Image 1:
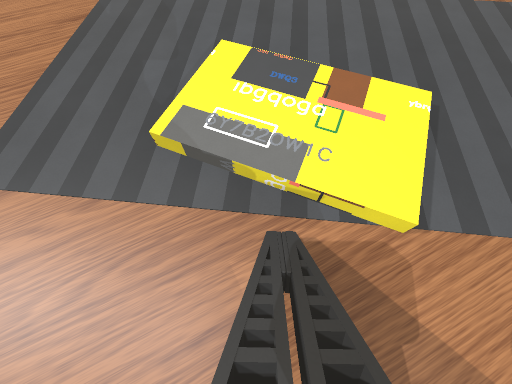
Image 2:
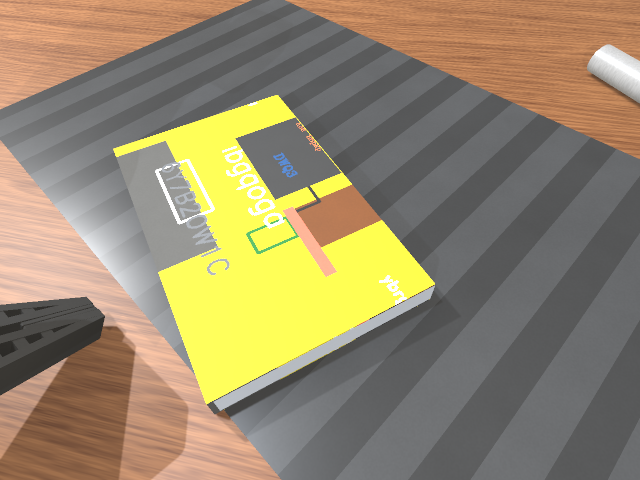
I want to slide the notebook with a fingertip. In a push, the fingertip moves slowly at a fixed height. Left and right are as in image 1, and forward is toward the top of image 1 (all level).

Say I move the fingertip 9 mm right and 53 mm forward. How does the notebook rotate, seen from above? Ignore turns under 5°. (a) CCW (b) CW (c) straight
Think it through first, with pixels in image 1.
The push goes from [280, 240] to [291, 144].
In image 1, it goes mostly up.
The center of mass is at [295, 118].
The push's line passes through the center of mass.
Pushing up, through the center of mass, slides it with almost no turn.
Answer: c
